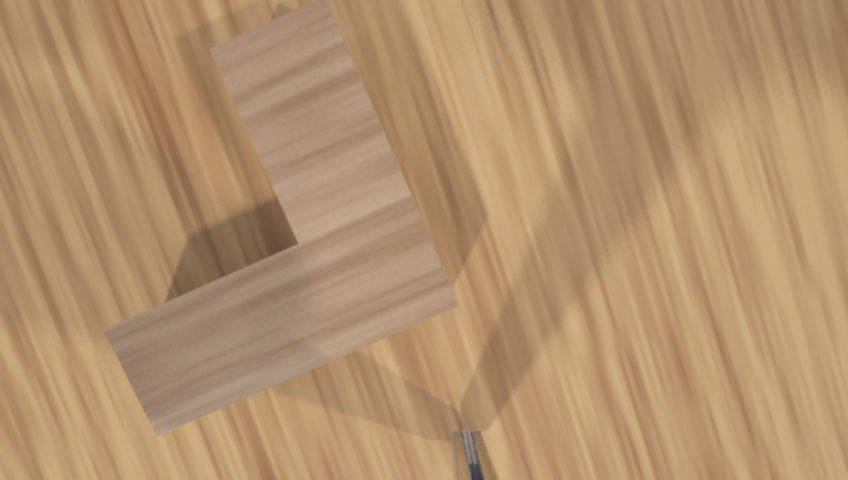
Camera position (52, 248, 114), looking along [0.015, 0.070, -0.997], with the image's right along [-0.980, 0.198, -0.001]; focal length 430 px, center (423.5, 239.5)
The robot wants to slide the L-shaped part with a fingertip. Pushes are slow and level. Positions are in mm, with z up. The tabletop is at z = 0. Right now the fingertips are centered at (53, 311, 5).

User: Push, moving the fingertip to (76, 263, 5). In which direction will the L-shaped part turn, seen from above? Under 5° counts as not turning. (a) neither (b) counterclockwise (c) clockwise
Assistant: a

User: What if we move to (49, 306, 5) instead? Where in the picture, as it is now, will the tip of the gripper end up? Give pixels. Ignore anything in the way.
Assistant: (477, 424)
